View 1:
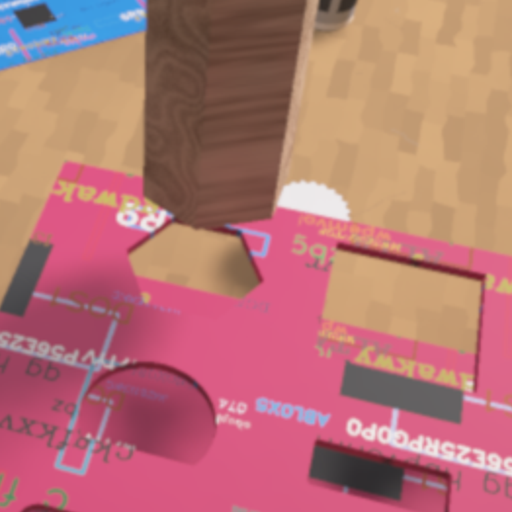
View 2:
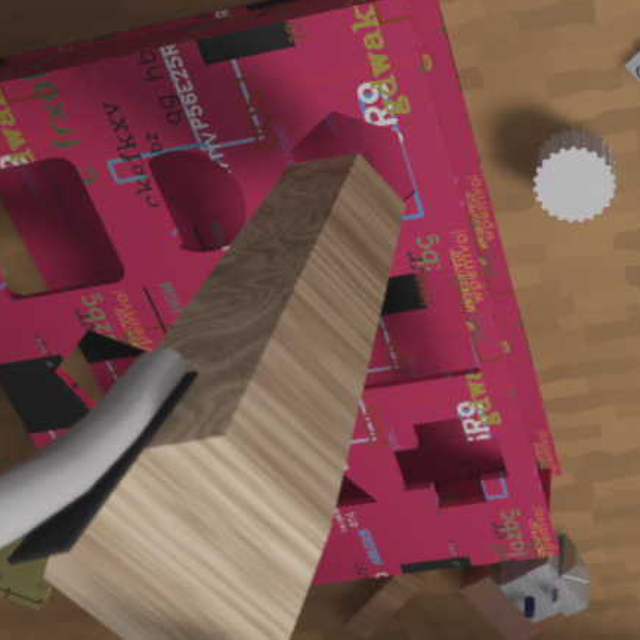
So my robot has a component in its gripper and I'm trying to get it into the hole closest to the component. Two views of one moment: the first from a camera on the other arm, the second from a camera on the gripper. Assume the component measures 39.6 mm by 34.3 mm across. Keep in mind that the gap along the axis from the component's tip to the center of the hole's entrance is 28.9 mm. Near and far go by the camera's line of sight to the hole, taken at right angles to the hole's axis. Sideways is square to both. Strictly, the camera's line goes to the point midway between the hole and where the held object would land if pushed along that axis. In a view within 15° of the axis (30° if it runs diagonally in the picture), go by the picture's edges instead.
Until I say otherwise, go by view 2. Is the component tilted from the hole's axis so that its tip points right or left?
left
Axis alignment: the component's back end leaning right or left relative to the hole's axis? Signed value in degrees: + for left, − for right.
-1.6
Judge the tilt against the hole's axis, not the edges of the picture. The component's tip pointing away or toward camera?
away
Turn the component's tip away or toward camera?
toward
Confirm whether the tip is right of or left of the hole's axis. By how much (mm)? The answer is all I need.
right, 2.5 mm
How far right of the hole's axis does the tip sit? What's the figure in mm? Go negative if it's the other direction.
2.5
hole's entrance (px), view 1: [194, 265]
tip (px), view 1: [215, 186]
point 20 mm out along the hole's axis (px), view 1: [203, 215]
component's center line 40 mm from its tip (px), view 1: [230, 33]
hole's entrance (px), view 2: [352, 172]
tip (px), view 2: [337, 215]
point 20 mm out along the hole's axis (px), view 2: [337, 198]
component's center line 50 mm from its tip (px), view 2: [307, 283]
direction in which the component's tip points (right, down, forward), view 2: [-0.06, -0.35, 0.94]
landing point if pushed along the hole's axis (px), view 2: [359, 175]
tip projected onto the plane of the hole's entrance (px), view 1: [201, 261]
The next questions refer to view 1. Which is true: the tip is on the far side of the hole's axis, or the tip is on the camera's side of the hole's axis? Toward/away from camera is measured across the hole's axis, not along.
far side
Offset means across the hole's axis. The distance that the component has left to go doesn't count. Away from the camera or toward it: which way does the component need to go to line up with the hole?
toward
